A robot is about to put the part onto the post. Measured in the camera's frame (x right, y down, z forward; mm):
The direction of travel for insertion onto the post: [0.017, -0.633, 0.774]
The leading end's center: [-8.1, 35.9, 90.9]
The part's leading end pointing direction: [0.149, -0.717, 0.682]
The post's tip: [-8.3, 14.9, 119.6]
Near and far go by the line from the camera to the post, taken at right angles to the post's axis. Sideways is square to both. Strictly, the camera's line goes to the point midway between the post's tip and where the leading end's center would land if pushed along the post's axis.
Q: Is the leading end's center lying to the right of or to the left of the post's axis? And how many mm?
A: 1 mm right
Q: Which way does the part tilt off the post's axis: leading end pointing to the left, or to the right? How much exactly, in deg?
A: 7 degrees right
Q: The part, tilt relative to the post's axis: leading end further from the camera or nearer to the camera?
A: nearer
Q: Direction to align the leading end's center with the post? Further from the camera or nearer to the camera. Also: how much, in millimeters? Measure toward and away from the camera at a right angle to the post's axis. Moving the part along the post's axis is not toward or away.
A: 2 mm further
